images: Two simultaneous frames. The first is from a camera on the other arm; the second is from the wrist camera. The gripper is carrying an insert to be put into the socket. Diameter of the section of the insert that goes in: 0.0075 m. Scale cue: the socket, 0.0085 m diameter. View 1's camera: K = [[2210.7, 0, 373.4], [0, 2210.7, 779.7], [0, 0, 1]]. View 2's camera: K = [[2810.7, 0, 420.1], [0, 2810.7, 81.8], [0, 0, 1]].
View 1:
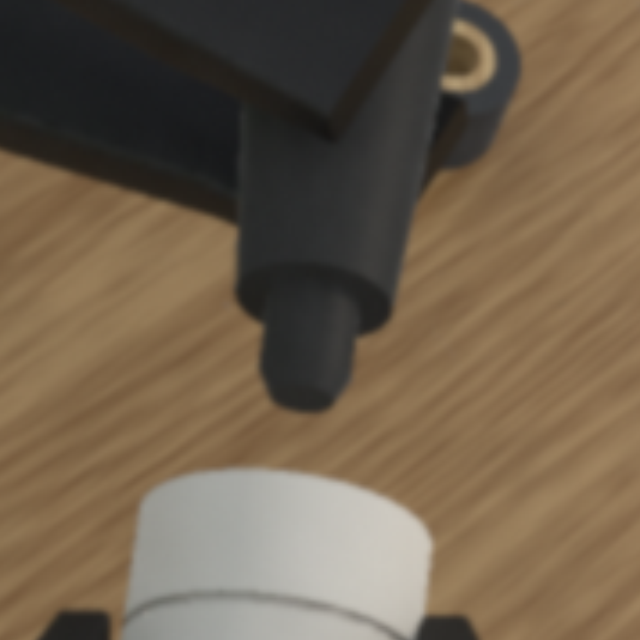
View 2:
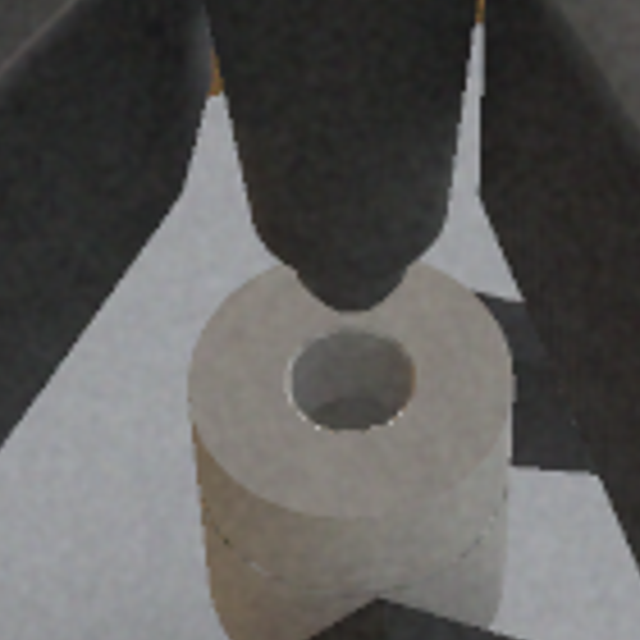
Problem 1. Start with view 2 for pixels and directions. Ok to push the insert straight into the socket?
Yes. It's lined up and straight, so slide it straight in.
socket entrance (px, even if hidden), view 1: (285, 531)
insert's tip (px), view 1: (301, 398)
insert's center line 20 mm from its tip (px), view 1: (330, 174)
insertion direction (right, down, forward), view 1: [-0.11, 0.95, -0.28]
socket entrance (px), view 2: (350, 378)
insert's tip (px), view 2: (352, 281)
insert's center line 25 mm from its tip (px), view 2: (343, 28)
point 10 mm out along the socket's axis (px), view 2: (347, 291)
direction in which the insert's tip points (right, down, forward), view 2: [0.00, 0.66, 0.76]
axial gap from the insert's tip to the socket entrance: 11 mm
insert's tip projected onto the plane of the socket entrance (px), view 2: (355, 378)
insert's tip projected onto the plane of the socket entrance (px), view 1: (284, 530)
